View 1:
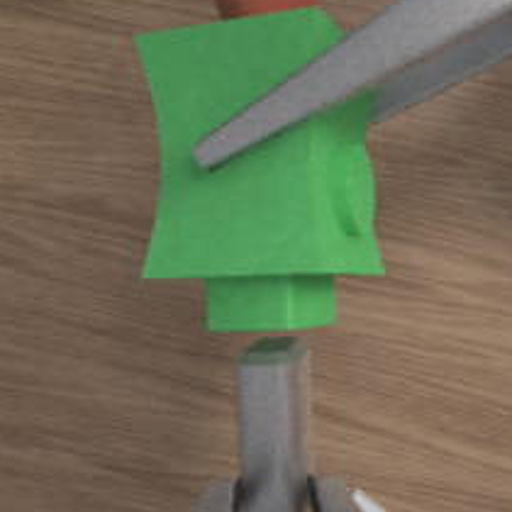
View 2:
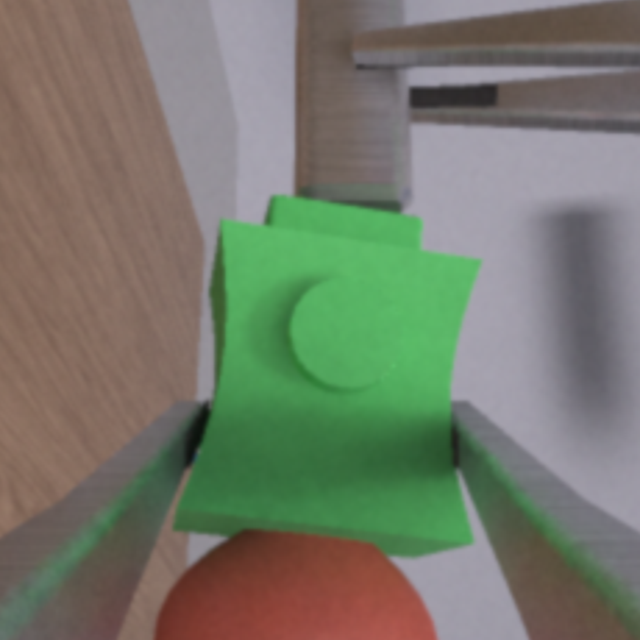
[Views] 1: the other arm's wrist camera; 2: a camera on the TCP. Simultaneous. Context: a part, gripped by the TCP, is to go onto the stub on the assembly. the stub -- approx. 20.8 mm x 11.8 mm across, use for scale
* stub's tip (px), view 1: (272, 344)
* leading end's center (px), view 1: (274, 327)
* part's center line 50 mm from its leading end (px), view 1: (267, 62)
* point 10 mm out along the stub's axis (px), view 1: (270, 291)
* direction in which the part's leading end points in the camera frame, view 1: [0.03, 1.00, 0.02]
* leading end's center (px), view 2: (339, 224)
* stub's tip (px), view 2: (353, 209)
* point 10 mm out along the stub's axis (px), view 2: (354, 263)
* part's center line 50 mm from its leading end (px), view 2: (310, 525)
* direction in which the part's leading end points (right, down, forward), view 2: [0.10, -0.91, 0.40]
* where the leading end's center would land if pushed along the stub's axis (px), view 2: (339, 209)
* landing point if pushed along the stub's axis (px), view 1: (275, 342)

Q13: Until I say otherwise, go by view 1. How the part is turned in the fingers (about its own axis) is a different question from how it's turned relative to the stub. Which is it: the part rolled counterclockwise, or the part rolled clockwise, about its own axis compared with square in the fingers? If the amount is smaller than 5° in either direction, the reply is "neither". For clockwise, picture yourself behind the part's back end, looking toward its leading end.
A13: clockwise

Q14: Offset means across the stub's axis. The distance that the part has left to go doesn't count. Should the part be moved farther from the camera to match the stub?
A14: No

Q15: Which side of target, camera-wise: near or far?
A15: Far.

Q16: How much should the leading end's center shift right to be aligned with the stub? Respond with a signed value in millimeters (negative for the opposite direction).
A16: 0

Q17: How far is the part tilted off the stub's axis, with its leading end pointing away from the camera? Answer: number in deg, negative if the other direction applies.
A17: -5

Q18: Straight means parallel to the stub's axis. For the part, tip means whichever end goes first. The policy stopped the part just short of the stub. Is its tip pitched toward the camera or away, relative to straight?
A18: Its tip is pitched toward the camera.

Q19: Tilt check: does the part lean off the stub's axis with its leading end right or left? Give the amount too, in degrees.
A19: left, 1°

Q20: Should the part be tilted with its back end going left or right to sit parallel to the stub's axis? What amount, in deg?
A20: left, 1°

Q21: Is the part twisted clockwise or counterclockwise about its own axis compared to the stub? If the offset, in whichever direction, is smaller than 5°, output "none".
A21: clockwise
